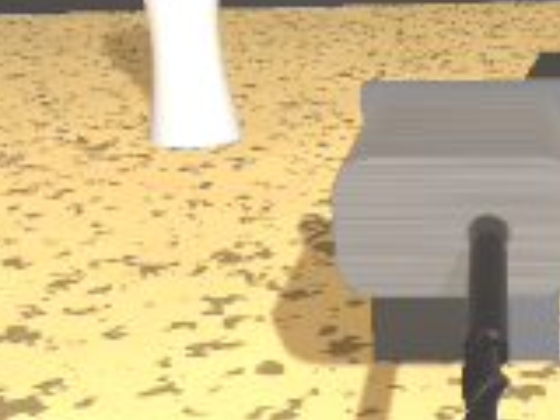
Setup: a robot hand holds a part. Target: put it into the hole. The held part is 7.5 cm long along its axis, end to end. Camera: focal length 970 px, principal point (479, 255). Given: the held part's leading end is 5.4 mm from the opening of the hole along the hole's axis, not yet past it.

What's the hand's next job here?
It's lined up and straight, so push it straight in.
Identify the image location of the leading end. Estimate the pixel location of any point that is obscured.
(488, 248)
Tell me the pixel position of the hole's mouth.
(488, 236)
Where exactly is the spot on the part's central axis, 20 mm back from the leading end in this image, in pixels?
(487, 304)
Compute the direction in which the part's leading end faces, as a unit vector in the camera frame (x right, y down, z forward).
[0.01, -0.36, 0.93]
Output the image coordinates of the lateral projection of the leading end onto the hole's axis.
(488, 249)
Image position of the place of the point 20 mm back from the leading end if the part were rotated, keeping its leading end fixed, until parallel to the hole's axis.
(488, 304)
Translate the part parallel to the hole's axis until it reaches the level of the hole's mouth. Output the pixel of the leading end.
(488, 236)
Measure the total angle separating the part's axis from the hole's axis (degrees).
0
